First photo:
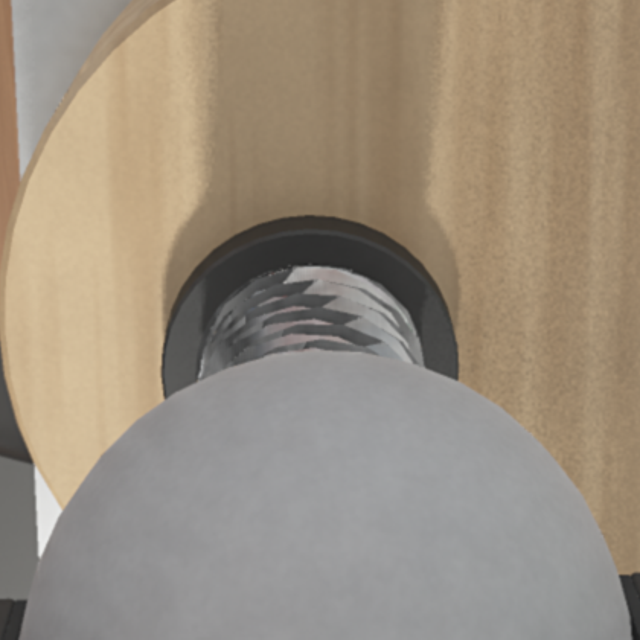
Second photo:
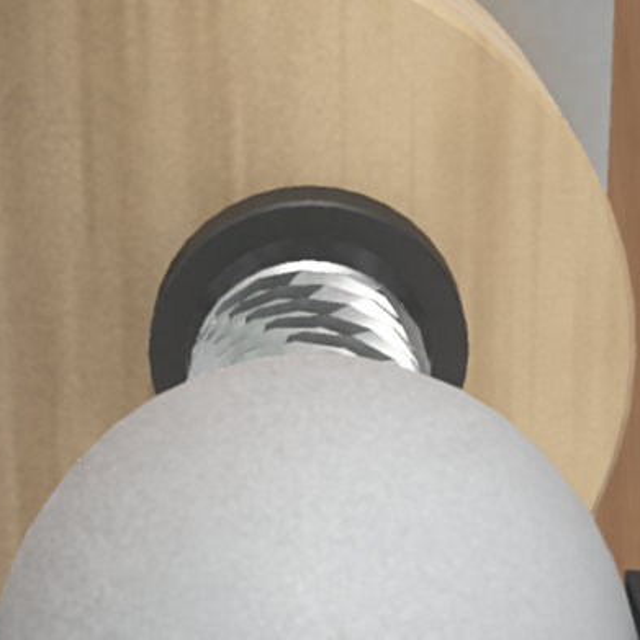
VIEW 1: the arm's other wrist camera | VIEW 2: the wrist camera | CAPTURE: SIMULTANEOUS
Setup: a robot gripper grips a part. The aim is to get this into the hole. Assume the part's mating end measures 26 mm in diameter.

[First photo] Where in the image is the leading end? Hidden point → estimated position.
[311, 363]
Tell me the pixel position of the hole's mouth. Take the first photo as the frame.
[310, 372]
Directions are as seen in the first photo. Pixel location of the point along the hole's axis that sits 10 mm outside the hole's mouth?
[312, 411]
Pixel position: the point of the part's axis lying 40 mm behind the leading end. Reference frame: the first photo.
[320, 551]
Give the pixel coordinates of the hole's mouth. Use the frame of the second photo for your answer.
[309, 354]
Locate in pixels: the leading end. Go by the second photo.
[308, 365]
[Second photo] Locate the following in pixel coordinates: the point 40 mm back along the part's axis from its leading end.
[311, 567]
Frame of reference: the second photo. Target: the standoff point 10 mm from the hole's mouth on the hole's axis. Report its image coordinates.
[310, 395]
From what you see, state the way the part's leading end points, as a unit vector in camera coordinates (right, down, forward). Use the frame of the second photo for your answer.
[-0.02, -0.21, 0.98]
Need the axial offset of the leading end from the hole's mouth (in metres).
0.000 m
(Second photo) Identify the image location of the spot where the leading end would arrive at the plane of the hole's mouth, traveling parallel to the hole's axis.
[308, 364]
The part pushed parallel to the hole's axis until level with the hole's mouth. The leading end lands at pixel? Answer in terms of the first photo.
[311, 362]
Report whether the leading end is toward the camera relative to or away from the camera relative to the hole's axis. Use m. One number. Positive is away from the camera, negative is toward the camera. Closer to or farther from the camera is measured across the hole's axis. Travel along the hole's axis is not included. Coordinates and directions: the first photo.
-0.001
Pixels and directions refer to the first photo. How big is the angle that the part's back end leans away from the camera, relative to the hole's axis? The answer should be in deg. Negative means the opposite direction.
0
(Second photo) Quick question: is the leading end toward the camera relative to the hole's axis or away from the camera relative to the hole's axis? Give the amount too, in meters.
Away, 0.001 m
